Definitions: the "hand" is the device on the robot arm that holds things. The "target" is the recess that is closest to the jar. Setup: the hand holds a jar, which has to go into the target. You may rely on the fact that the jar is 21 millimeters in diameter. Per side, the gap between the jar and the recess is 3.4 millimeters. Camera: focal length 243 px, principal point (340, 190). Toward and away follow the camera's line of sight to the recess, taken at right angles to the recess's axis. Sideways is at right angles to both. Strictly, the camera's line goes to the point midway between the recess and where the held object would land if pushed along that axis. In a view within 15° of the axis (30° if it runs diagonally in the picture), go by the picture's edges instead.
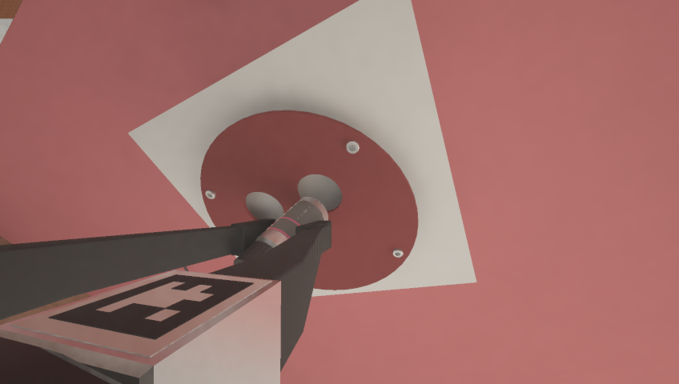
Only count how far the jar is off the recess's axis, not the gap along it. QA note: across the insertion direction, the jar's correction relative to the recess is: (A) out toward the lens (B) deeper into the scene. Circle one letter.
A

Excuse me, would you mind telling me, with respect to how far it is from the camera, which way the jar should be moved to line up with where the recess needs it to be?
Nearer the camera

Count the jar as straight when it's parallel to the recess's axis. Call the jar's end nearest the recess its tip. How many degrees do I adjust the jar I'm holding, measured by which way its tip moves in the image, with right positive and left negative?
-15°

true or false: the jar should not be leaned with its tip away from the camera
false

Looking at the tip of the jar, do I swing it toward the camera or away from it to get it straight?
Away

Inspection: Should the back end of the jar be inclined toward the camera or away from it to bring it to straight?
The back end should be inclined 8° toward the camera.
